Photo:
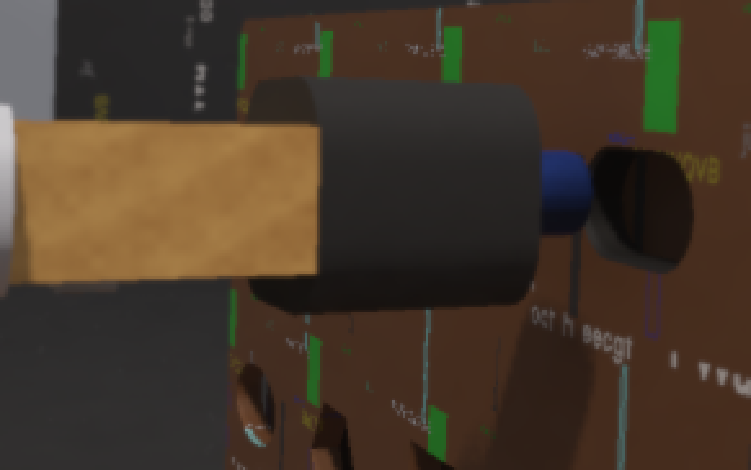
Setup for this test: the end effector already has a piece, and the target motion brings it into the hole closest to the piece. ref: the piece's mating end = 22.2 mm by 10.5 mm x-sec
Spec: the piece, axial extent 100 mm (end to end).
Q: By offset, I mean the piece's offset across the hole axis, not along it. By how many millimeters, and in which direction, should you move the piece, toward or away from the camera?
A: 8.4 mm toward the camera

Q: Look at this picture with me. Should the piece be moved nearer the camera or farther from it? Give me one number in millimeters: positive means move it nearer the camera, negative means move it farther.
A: +8.4 mm

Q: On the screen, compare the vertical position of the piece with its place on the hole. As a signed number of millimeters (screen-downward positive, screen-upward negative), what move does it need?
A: +2.2 mm

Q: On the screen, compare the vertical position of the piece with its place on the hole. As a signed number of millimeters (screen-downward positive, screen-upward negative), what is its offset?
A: -2.2 mm

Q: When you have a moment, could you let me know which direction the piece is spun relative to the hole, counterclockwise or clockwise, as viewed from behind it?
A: Counterclockwise

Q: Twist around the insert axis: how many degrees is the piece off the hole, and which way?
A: 2.7°, counterclockwise

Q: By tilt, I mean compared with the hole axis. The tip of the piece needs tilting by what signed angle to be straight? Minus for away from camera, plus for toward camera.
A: -1.8°

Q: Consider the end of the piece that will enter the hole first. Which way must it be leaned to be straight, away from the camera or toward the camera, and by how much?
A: Away from the camera, 1.8°

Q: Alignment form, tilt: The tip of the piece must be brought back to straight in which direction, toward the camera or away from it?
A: The tip must be brought back 1.8° away from the camera.
